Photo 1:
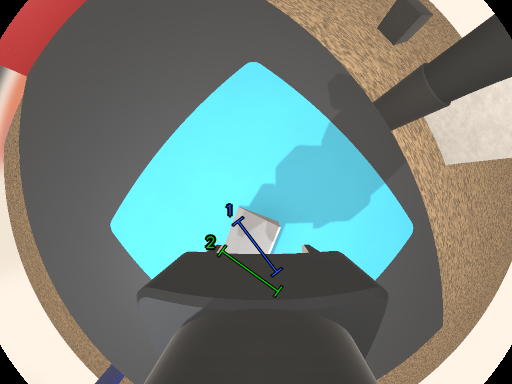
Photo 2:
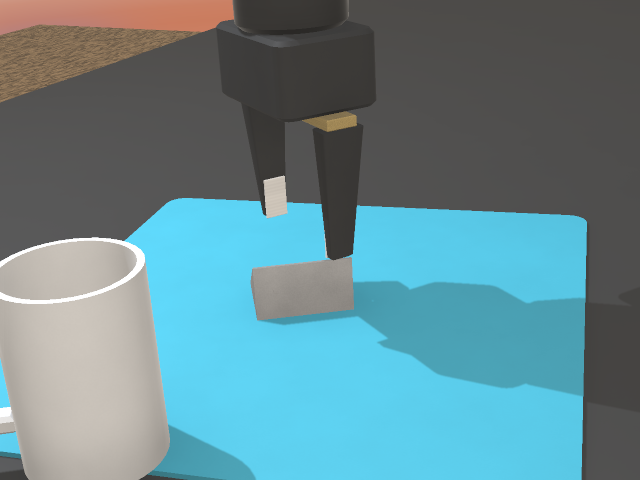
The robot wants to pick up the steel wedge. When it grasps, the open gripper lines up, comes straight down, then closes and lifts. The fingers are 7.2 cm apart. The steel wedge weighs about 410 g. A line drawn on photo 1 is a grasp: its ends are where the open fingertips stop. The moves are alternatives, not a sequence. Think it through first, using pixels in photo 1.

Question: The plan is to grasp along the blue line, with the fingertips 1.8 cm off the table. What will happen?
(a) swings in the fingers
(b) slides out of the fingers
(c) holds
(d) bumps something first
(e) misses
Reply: Open fingertips: (238, 221) and (276, 272)
Way in: clear.
The fingers overlap it by 1.5 cm from their tips.
They meet a corner or a slope.
That's too steep for friction to hold.
Answer: b

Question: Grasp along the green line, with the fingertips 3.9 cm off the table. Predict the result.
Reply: Open fingertips: (222, 250) and (278, 291)
Way in: clear.
Between the pads: nothing. They close 0.6 cm short of it.
Answer: The fingers miss it, and close on air.
